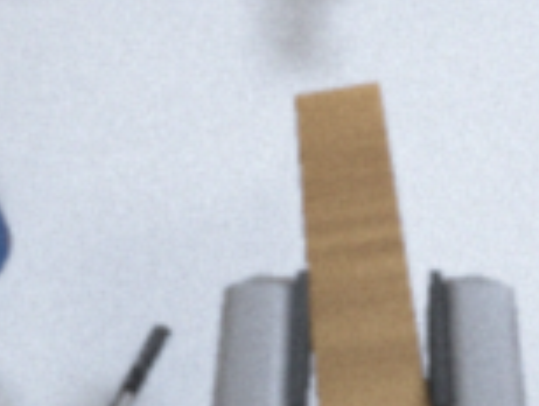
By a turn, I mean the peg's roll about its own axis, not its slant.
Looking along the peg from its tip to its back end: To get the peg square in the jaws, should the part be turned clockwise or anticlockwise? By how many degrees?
anticlockwise, 7 degrees
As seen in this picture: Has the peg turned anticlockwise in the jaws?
yes
